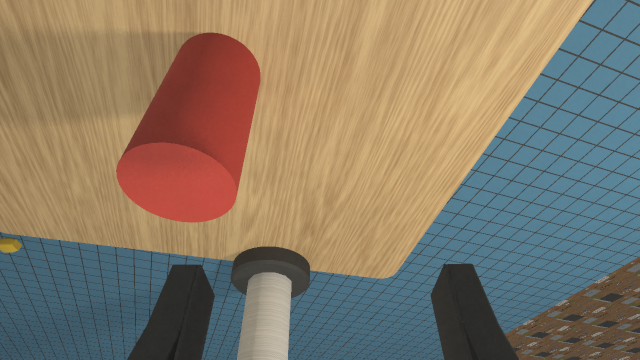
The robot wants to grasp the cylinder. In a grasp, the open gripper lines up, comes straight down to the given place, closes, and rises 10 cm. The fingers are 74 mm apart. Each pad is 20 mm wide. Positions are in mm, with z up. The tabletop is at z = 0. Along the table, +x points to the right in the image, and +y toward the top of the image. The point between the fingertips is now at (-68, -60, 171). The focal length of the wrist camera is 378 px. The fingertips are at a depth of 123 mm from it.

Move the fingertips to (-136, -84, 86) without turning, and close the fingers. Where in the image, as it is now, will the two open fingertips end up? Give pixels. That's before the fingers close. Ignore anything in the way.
(124, 156) and (264, 155)

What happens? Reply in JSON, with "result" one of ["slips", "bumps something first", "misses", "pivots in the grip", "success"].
{"result": "success"}

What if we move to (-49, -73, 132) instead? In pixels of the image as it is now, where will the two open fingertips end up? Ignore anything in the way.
(279, 211) and (454, 211)

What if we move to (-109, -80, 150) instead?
(129, 257) and (313, 256)

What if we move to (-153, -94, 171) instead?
(11, 324) and (200, 324)
